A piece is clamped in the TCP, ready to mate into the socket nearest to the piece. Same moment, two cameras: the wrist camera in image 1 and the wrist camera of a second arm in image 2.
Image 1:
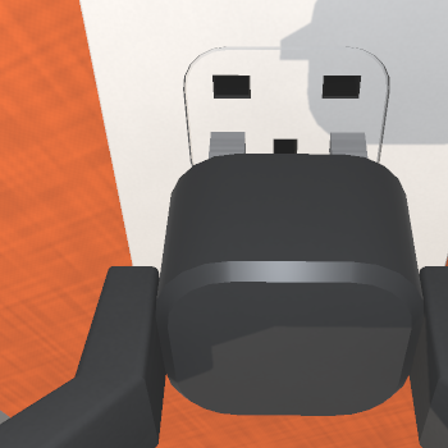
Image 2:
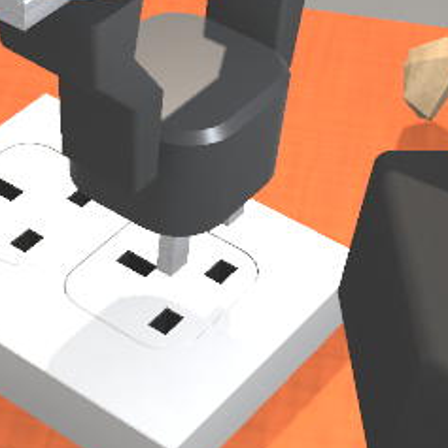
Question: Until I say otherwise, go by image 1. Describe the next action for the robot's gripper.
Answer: It's lined up and straight, so slide it straight in.
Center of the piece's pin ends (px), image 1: (286, 180)
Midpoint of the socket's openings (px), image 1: (285, 127)
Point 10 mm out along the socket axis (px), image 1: (286, 157)
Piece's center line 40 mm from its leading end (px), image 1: (288, 338)
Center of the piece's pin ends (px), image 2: (166, 224)
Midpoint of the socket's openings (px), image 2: (161, 277)
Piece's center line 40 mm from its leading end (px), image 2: (181, 83)
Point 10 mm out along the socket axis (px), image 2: (164, 247)
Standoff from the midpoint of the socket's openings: 17 mm
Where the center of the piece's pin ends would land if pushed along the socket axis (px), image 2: (161, 277)
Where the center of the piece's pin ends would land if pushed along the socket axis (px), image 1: (285, 127)
